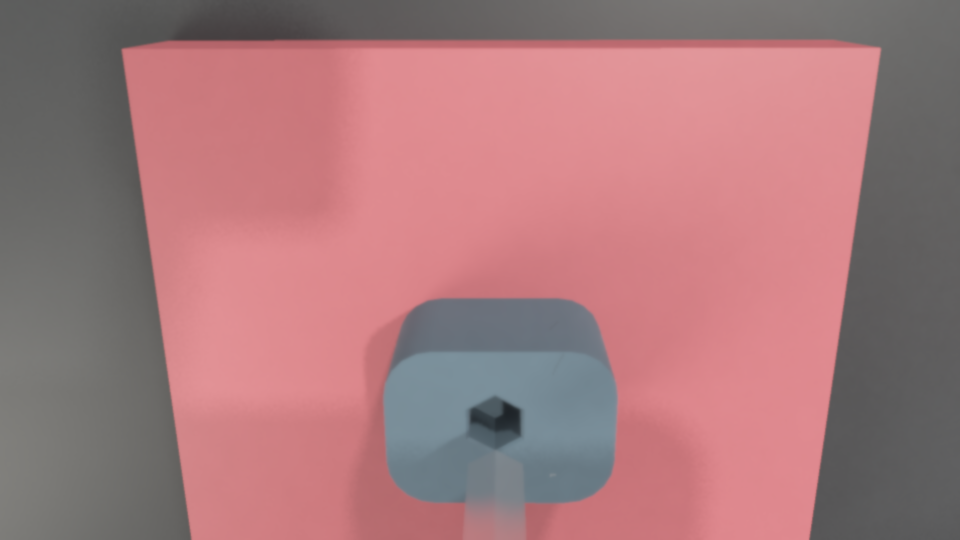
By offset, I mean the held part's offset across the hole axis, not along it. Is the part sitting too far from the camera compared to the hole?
Yes

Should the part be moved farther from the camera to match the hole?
No
